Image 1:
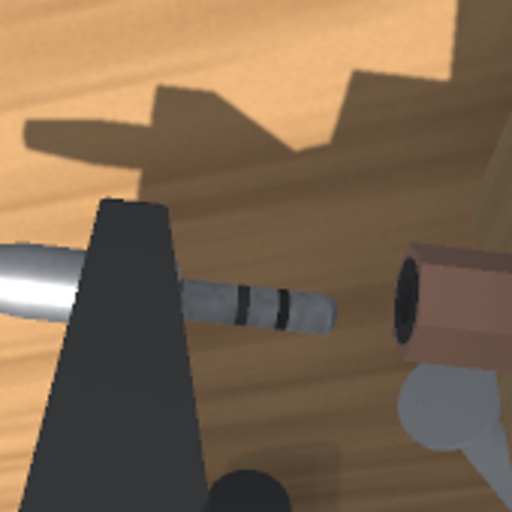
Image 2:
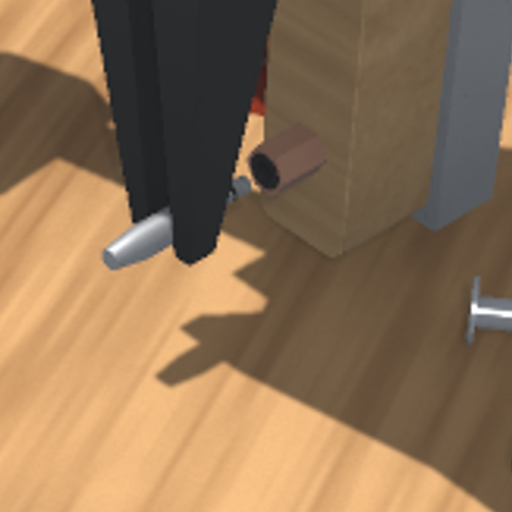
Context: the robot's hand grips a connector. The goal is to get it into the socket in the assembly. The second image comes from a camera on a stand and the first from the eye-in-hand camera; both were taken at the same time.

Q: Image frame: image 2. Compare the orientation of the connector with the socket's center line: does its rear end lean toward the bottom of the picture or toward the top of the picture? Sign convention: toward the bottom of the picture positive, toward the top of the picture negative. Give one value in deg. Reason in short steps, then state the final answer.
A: Tip at [247, 182]
30 mm back along its center line: [127, 249]
If it were straight, that would be at [127, 249]
The difference has a component of 0.0 px toward the top of the picture
At about 5.57 px/mm, that's 0.0 / 5.57 = 0.0 mm
Its rear end leans asin(0.0 / 30) = 0° that way
Final answer: 0
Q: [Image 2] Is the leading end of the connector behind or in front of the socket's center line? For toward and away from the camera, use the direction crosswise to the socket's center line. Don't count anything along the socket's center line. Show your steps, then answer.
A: Image 2: tip at [247, 182], socket at [264, 171]
Image 1: tip at [333, 315], socket at [406, 300]
Let g be the gap along the axis, d the offset away from image 2's camera, and s the offset downward in image 2
s ≈ 0.2 mm
In image 2 it looks 3.9 mm out along the axis: 0.82 g + 0.58 d = 3.9
In image 1 it looks 2.0 mm across the axis (down is positive): -1.0 d - 0.06 s = 2.0
Solving: g = 6.2 mm, d = -2.0 mm
Final answer: in front
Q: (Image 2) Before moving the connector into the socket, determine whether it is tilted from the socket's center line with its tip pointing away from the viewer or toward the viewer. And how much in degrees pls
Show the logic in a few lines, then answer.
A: If it were straight, the connector would be seen about 55° from end-on
It's seen about 55° from end-on
Its rear end leans 55 - 55 = 0°
Final answer: 0°
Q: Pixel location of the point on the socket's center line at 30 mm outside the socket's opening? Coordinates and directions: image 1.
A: [64, 261]
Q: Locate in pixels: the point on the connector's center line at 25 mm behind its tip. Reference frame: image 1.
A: [48, 283]
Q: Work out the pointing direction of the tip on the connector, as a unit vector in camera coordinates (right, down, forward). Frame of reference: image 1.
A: [0.99, 0.12, 0.03]
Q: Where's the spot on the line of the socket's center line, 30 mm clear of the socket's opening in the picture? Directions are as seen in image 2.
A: [146, 237]
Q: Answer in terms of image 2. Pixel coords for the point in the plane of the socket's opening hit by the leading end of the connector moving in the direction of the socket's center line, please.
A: [270, 169]
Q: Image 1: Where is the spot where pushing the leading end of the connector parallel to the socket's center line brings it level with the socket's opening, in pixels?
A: [403, 323]
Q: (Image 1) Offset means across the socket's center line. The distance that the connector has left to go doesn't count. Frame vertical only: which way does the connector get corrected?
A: Toward the top
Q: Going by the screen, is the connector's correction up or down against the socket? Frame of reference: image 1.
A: The correction is up on the screen.
